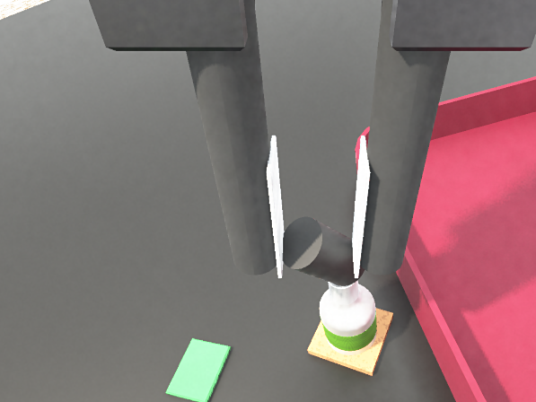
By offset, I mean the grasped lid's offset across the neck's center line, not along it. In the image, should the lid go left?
Yes

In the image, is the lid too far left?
No

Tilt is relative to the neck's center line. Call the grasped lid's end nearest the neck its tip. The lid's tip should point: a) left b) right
a

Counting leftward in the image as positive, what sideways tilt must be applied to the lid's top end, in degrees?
-30°

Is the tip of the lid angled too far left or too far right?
Too far right

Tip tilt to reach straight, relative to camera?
15° toward the camera.

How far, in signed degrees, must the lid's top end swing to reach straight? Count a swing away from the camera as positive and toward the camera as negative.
+15°
